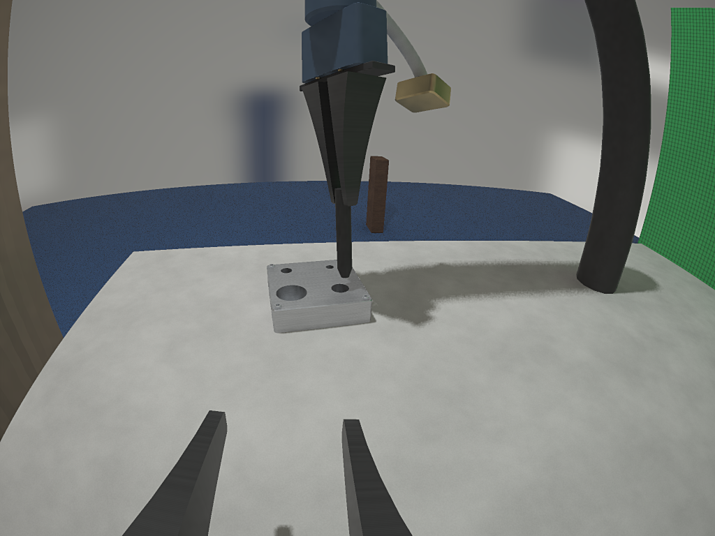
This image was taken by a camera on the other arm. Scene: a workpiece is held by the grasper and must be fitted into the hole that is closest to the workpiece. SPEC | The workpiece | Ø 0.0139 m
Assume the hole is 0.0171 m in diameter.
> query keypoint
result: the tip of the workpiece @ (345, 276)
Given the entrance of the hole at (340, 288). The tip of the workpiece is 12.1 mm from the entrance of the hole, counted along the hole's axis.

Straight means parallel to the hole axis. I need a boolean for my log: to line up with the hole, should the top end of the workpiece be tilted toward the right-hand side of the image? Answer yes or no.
yes

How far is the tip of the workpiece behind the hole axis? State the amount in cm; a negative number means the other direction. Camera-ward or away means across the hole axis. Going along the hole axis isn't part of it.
0.1

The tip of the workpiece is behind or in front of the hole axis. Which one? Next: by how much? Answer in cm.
Behind, 0.1 cm

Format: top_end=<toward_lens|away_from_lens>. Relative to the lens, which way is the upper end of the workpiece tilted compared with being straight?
top_end=away_from_lens
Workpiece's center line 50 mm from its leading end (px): (343, 224)
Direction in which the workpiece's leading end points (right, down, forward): [0.02, 0.94, 0.35]
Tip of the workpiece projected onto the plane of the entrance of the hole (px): (344, 287)
